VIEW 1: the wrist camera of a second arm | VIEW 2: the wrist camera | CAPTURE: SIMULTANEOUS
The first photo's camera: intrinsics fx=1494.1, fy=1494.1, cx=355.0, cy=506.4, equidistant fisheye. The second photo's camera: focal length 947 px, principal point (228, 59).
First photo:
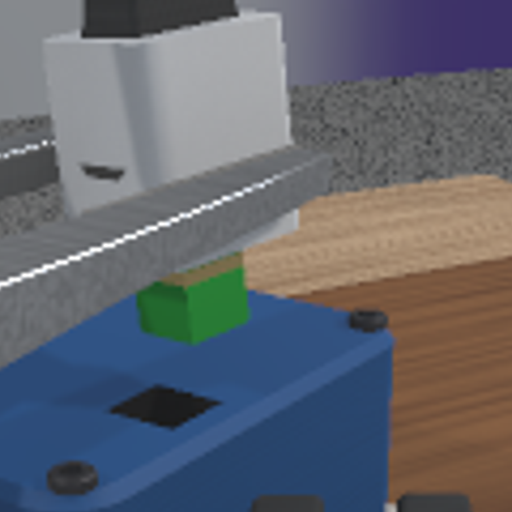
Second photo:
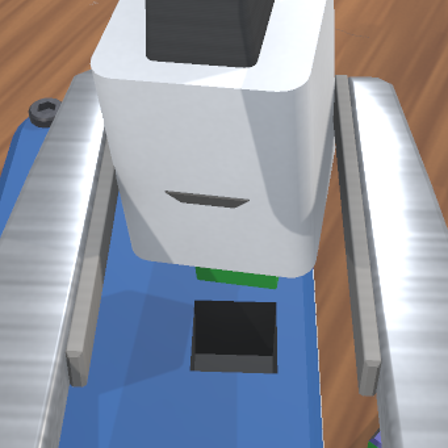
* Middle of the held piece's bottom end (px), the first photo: (195, 327)
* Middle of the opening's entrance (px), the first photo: (164, 406)
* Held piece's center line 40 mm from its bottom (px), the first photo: (161, 31)
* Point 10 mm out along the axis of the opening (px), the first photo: (162, 336)
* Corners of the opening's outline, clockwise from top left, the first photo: (104, 410), (157, 384), (223, 402), (171, 430)
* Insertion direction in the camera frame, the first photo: [-0.03, 0.89, 0.45]
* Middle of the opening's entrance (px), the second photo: (234, 335)
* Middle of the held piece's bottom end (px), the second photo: (244, 254)
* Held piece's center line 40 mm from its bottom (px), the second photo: (218, 14)
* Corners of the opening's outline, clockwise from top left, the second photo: (194, 299), (276, 302), (277, 373), (189, 371)
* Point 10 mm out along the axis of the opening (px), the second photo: (236, 287)
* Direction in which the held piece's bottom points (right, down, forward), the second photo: [0.08, 0.76, 0.64]
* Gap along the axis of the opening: 9.7 mm
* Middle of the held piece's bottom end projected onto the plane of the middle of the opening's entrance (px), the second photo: (242, 300)
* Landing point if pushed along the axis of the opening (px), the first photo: (196, 394)
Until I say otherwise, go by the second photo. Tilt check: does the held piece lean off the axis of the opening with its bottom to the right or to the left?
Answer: Right
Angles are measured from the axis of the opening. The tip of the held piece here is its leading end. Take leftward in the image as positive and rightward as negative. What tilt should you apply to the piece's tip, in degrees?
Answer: 5°
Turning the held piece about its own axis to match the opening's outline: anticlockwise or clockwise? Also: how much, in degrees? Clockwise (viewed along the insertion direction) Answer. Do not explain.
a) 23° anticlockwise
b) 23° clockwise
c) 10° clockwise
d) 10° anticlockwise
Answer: d
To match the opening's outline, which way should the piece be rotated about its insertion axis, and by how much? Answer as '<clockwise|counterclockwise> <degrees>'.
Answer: counterclockwise 10
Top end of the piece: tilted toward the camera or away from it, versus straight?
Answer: Toward
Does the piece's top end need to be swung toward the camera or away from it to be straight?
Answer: The top end needs to be swung away from the camera.
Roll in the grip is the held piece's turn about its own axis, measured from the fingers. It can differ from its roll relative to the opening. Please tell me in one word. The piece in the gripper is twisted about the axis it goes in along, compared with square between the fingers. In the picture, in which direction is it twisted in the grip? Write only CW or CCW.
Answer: CW
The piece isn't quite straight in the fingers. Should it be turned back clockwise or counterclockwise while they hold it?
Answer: It should be turned back counterclockwise, 10 degrees.
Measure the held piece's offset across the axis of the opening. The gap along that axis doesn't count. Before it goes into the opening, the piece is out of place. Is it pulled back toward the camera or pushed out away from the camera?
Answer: Pushed out
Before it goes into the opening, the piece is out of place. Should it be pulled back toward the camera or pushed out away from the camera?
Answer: Pulled back
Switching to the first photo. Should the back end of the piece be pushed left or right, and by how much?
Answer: Right, 6°
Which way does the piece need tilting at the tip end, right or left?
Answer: Left
